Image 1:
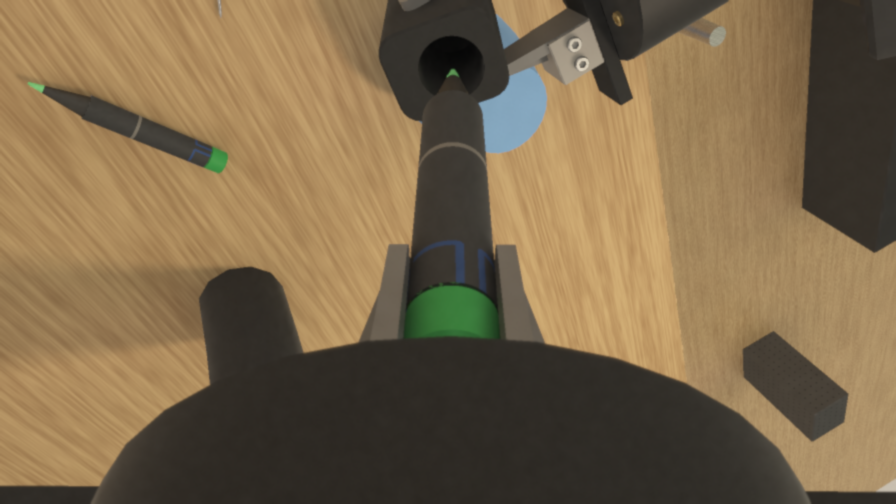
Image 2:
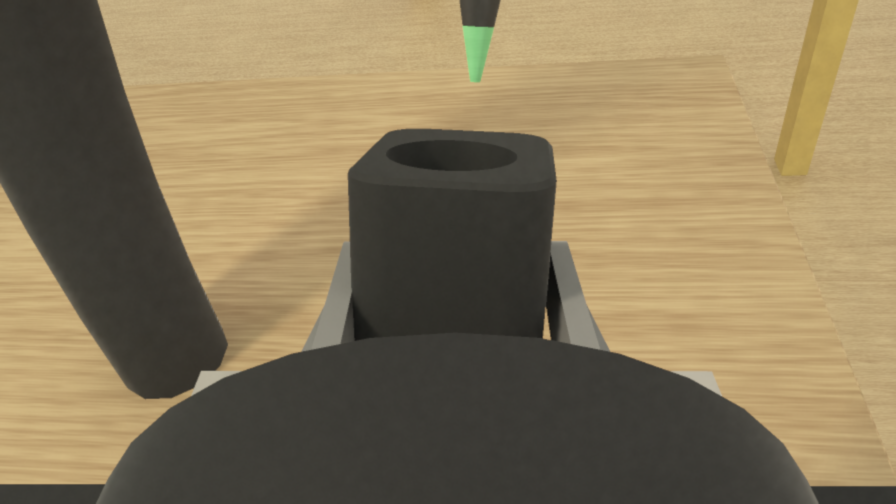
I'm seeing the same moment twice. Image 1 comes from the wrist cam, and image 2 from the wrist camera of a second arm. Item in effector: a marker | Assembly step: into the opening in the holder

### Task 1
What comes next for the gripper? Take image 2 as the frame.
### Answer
Shift the marker 3.4 mm left. Then push it straight in.
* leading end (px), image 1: (453, 71)
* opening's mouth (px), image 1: (451, 68)
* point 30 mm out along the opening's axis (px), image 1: (453, 109)
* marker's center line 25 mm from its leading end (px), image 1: (452, 106)
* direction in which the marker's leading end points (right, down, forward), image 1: [0.01, -0.60, 0.80]
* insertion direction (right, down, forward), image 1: [-0.02, -0.61, 0.80]
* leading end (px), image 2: (475, 81)
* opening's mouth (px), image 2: (451, 154)
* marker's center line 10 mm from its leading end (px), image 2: (479, 13)
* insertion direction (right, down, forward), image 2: [-0.02, 0.93, 0.37]
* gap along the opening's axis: 12.0 mm
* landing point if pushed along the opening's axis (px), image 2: (472, 157)
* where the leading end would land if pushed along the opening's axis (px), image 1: (452, 57)
